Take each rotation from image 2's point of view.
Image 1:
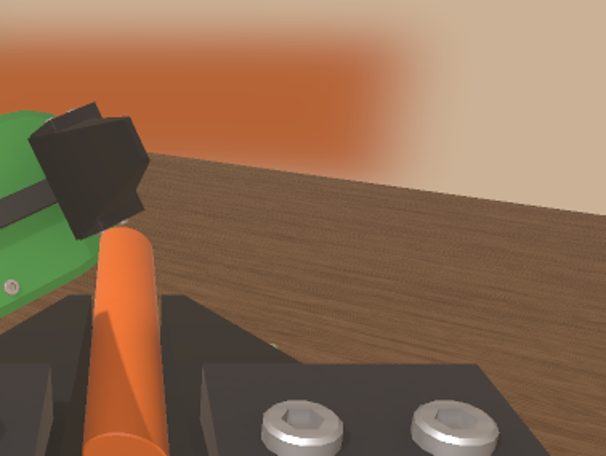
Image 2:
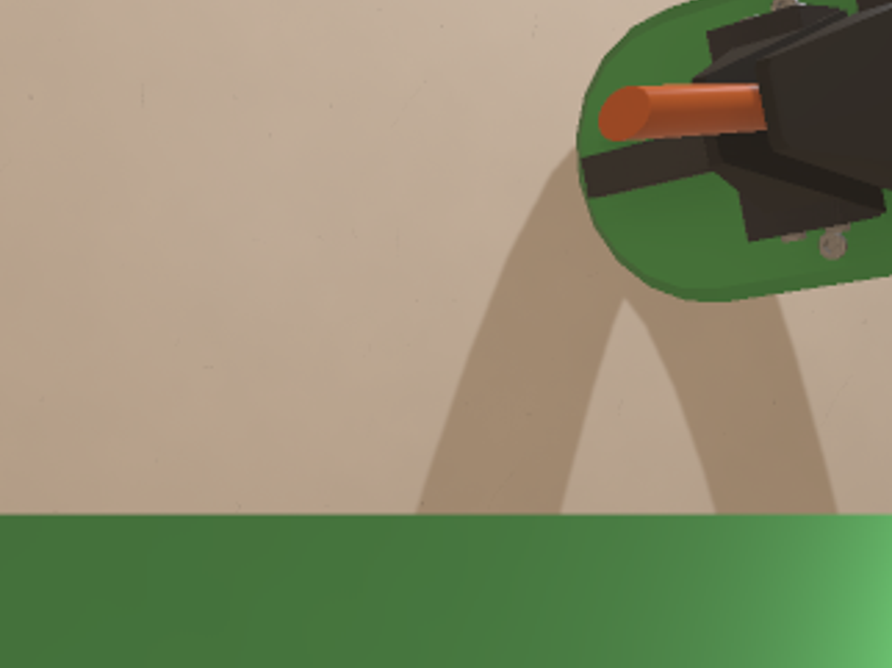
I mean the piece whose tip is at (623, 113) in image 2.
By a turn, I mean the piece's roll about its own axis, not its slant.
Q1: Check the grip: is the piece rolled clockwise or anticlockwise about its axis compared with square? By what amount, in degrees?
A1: anticlockwise, 22°
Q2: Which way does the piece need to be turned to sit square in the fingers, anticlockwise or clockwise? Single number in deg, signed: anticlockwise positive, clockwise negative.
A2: -22
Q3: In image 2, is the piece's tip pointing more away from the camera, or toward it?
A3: toward
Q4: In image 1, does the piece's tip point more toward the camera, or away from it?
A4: away
